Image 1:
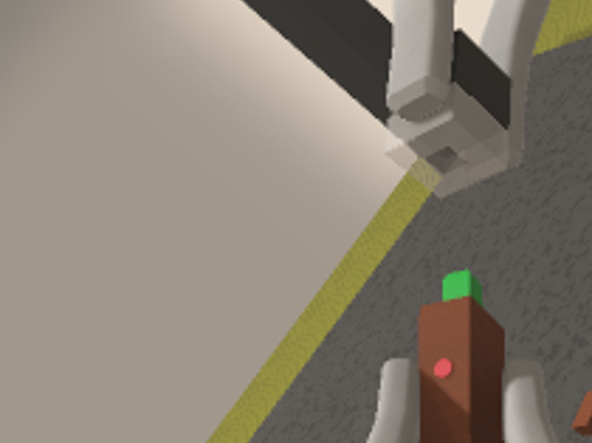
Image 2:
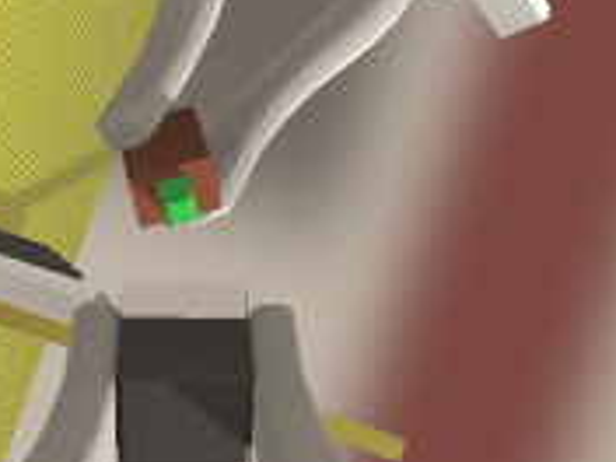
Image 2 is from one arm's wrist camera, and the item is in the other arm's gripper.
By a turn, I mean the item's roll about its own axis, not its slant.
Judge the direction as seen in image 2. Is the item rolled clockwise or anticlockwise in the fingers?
Clockwise
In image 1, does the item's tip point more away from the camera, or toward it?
Away
